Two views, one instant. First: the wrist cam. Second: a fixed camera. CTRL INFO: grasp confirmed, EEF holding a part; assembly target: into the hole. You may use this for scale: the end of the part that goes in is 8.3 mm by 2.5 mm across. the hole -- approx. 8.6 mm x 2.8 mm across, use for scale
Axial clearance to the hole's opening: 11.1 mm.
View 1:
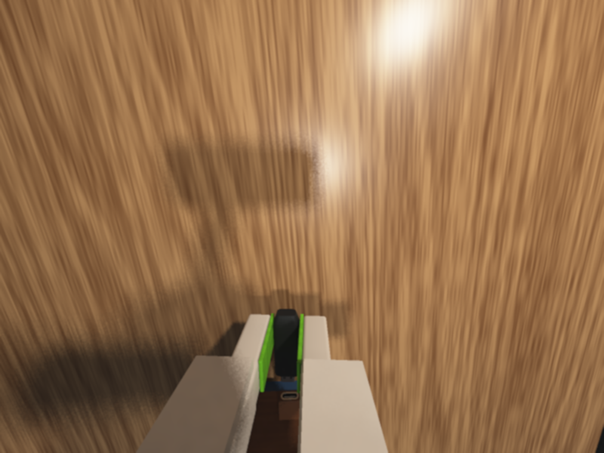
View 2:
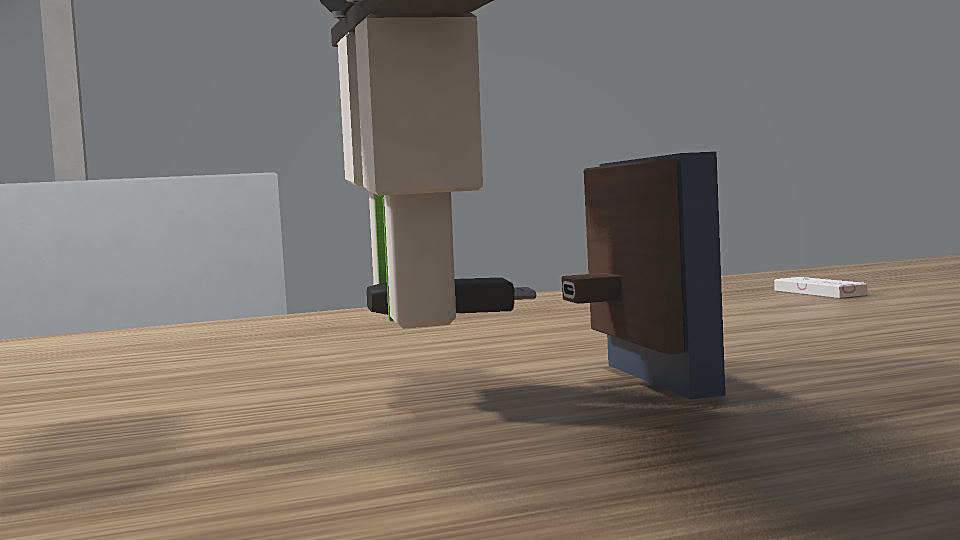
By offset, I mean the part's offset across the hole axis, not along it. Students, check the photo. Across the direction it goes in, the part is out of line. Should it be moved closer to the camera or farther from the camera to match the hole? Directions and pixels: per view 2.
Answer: Farther

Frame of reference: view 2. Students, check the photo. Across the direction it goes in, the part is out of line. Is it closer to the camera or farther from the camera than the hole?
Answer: Closer

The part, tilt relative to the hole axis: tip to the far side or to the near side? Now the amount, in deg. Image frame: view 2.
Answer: 1° to the far side

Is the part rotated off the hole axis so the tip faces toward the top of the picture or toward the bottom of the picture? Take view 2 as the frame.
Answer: down

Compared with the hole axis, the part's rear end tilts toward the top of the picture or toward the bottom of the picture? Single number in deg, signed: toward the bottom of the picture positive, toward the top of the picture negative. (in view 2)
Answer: -2
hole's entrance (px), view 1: [289, 395]
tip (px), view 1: [288, 380]
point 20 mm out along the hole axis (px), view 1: [289, 367]
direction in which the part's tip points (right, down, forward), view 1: [0.00, 0.96, 0.27]
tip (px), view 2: [532, 293]
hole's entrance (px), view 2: [568, 289]
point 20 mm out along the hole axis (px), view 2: [500, 295]
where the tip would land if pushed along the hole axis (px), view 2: [569, 290]
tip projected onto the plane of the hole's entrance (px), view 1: [288, 395]
